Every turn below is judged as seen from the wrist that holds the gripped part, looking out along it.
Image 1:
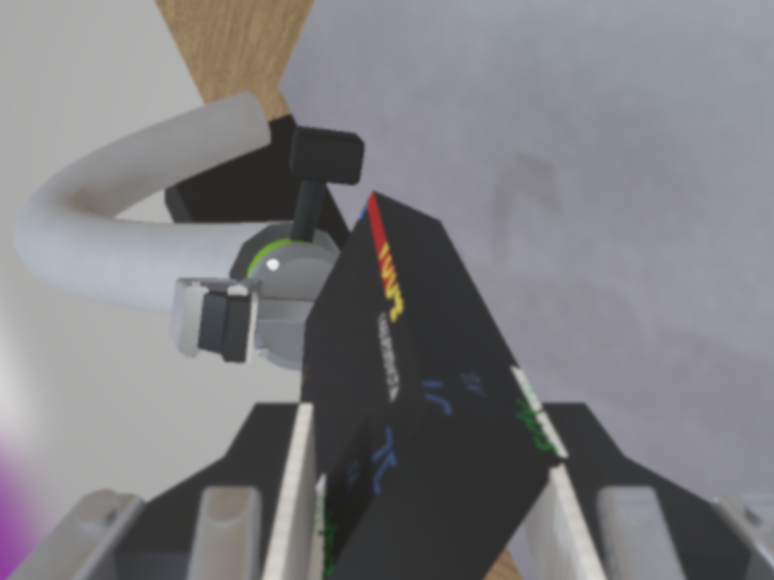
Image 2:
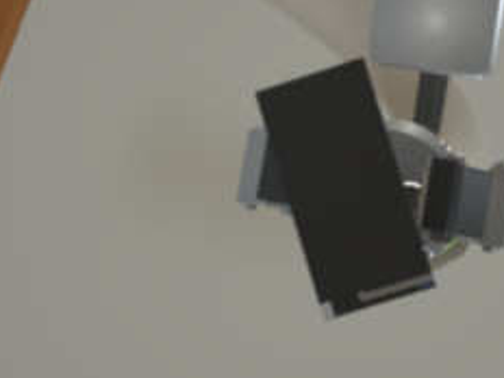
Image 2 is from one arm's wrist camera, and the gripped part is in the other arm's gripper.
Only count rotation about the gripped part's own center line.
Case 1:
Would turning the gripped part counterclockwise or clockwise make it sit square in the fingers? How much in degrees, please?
Counterclockwise, 27 deg
